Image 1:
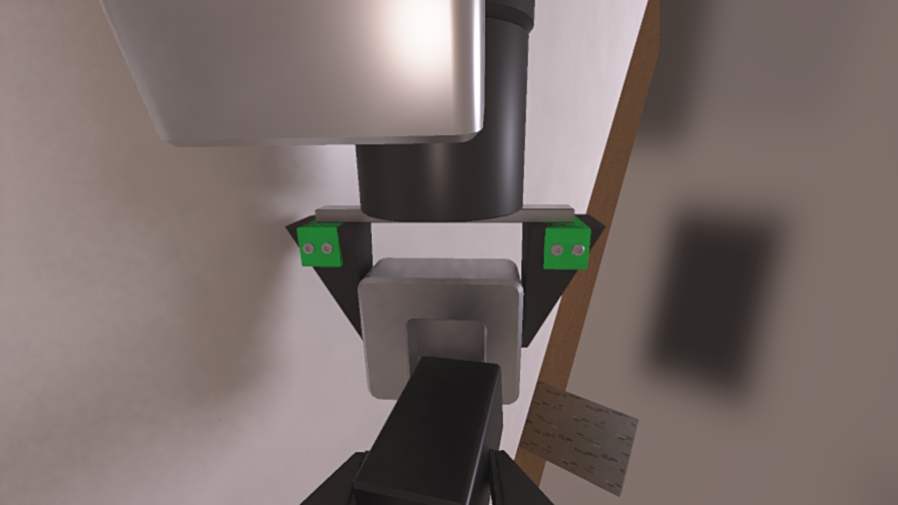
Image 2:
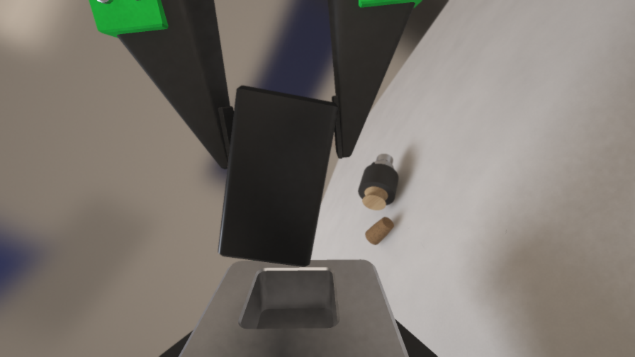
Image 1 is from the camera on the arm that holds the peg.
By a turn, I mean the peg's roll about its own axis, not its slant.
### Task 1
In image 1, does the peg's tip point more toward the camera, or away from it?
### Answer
away
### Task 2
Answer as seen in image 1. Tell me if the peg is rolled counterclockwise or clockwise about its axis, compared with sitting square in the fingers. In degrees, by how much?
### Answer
4 degrees counterclockwise
